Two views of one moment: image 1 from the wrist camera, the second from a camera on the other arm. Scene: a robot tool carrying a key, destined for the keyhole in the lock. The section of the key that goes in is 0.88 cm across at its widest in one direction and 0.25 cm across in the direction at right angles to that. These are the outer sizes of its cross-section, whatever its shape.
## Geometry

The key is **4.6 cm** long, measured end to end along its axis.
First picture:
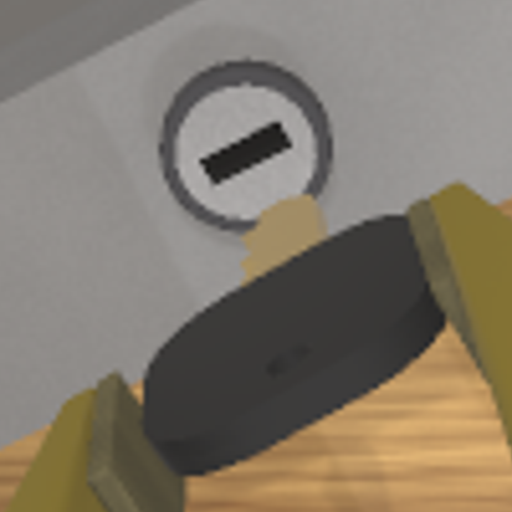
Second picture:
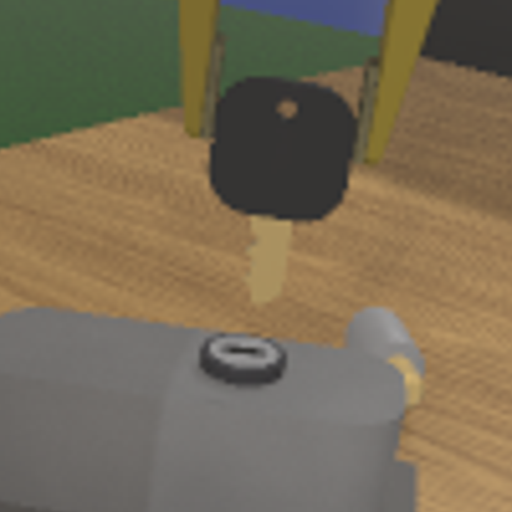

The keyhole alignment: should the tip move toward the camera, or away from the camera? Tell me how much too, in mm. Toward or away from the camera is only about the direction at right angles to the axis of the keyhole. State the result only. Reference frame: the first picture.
toward, 2.3 mm

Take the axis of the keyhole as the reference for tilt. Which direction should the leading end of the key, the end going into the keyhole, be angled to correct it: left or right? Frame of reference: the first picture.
right

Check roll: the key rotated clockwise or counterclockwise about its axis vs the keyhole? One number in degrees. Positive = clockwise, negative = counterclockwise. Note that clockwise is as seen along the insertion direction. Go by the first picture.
-2

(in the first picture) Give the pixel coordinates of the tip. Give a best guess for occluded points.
(278, 216)

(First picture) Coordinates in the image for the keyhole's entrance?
(245, 153)

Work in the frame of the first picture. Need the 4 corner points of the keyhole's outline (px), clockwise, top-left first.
(198, 160), (278, 119), (293, 146), (213, 186)

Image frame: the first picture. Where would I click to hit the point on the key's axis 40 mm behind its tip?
(298, 375)

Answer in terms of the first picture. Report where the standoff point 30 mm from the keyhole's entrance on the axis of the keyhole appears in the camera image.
(241, 254)

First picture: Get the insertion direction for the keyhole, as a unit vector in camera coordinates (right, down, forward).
[-0.02, -0.33, 0.94]

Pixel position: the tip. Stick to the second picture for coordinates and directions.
(257, 301)

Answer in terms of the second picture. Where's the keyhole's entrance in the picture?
(244, 350)

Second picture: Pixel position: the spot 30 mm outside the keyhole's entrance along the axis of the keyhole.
(259, 215)

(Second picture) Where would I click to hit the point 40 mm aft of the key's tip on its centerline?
(287, 110)

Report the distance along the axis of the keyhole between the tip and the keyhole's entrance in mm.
13.1 mm

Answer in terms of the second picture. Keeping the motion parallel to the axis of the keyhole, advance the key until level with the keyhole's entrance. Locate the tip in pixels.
(250, 359)

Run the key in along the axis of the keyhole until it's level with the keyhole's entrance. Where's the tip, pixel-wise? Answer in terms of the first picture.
(277, 174)

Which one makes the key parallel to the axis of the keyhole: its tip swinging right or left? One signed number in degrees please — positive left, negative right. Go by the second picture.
-3

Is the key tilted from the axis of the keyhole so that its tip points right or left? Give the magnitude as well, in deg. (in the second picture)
left, 3°
